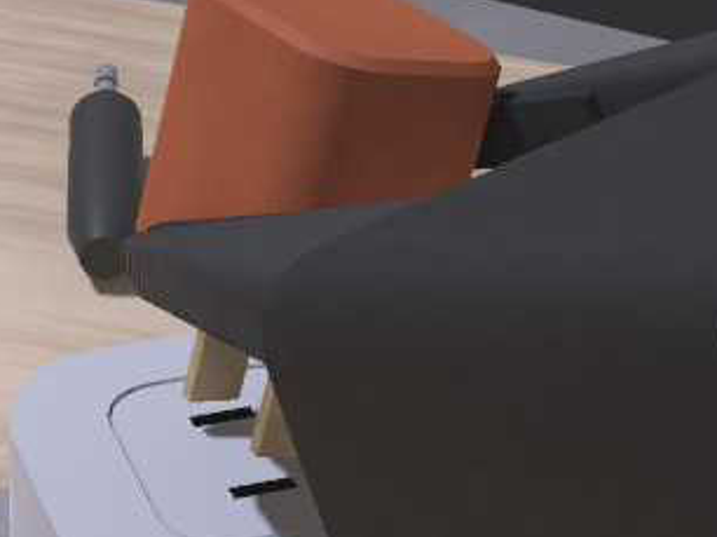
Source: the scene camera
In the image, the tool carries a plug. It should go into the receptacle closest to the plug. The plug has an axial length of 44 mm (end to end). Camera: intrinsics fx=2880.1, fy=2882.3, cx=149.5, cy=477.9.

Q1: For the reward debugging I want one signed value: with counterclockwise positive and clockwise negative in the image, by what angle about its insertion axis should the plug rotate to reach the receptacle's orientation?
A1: -13°

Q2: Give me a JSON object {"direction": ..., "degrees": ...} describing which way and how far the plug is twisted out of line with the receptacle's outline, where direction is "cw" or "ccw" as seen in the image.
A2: {"direction": "ccw", "degrees": 13}

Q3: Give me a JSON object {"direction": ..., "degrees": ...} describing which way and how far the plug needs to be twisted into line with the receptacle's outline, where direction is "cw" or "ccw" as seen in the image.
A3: {"direction": "cw", "degrees": 13}

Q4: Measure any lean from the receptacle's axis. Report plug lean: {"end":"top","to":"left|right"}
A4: {"end":"top","to":"right"}

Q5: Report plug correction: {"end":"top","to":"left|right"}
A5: {"end":"top","to":"left"}

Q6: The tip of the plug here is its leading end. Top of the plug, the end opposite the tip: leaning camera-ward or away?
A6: Away
